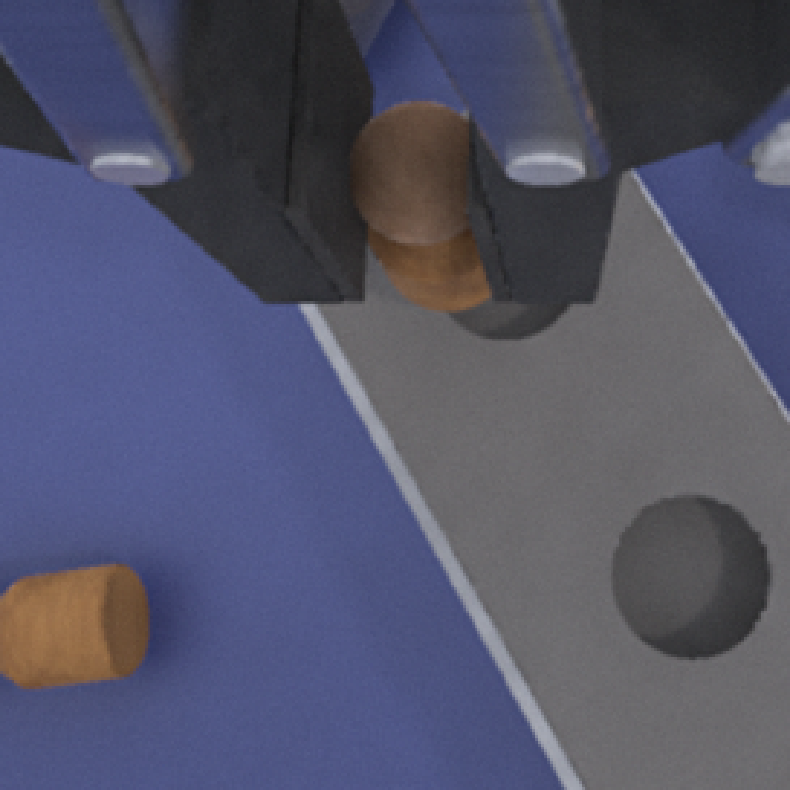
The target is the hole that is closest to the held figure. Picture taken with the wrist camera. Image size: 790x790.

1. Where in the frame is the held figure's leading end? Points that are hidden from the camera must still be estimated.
[449, 245]
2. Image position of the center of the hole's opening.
[506, 266]
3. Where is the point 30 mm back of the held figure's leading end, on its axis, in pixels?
[412, 153]
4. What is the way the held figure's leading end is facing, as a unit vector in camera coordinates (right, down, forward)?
[0.01, 0.31, 0.95]
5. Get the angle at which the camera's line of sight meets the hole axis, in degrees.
15 degrees
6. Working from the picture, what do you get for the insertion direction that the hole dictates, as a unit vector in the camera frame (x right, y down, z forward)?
[0.00, 0.30, 0.95]
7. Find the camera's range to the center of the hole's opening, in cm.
16.6 cm
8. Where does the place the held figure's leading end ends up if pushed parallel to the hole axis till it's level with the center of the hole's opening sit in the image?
[456, 263]
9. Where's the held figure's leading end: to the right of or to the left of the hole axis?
Left
